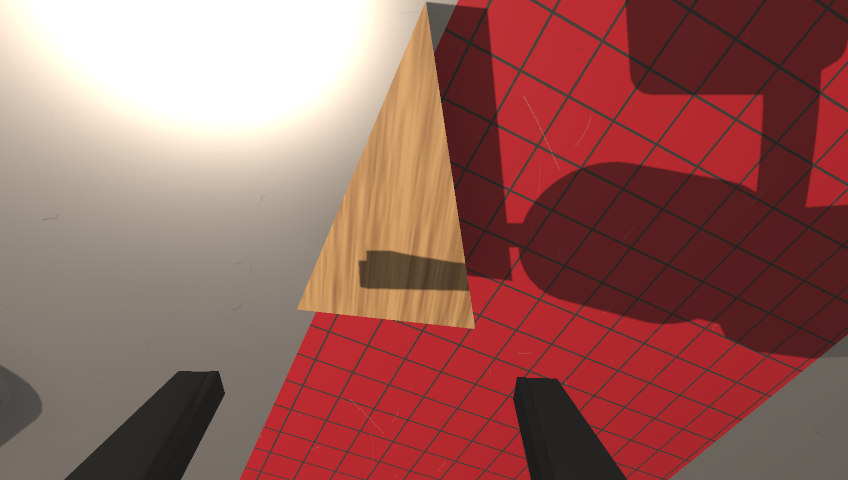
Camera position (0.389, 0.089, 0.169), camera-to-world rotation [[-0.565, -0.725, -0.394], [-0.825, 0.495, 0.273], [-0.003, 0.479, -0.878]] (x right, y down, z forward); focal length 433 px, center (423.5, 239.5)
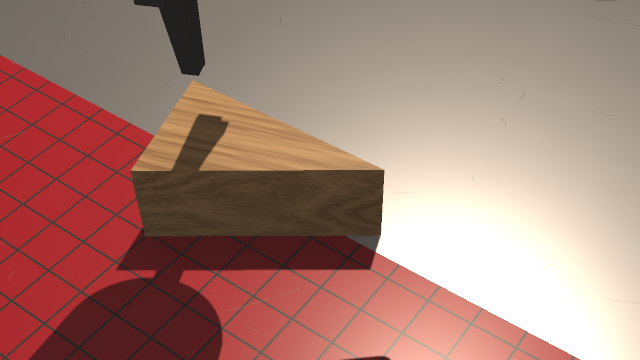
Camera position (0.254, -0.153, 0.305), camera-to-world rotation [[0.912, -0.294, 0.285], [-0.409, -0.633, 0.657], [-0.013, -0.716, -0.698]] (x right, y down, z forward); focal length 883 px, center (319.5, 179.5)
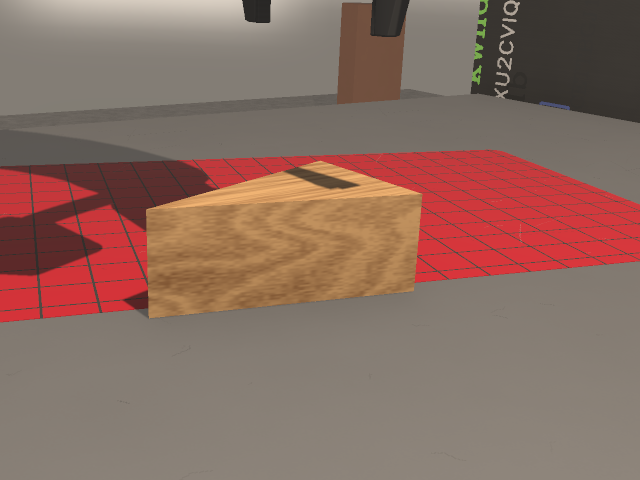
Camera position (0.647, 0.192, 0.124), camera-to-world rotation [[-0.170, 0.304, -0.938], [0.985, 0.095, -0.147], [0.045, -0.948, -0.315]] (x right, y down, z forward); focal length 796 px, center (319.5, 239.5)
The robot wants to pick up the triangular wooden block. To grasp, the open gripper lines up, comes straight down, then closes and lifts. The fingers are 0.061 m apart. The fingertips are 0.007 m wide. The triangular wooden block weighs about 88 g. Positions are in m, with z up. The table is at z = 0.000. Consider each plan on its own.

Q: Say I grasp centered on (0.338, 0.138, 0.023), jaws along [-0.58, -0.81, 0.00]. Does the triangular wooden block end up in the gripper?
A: Yes.

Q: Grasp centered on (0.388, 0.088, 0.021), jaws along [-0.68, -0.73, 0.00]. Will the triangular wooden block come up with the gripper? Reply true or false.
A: true
